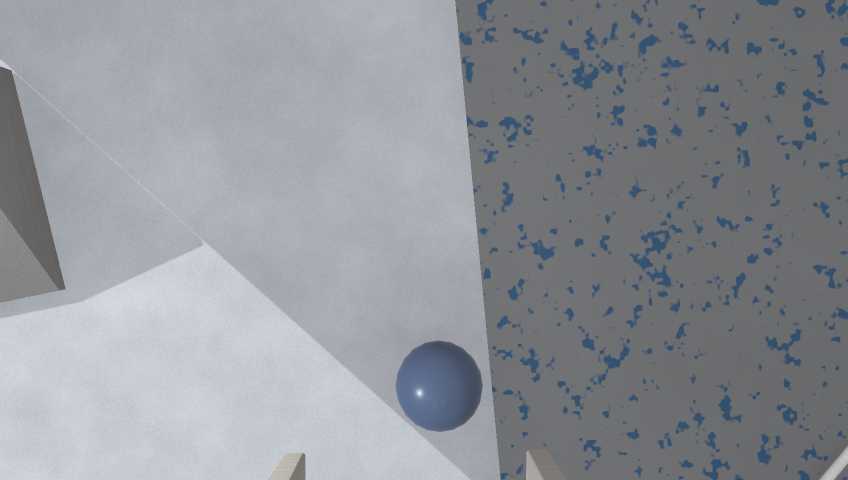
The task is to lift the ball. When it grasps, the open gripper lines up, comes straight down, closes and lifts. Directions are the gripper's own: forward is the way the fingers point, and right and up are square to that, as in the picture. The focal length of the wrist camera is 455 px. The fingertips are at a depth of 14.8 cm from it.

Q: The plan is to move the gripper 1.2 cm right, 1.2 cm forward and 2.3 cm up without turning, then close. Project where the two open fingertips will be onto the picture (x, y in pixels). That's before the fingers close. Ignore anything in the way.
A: (346, 384) and (551, 382)

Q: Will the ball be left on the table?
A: No
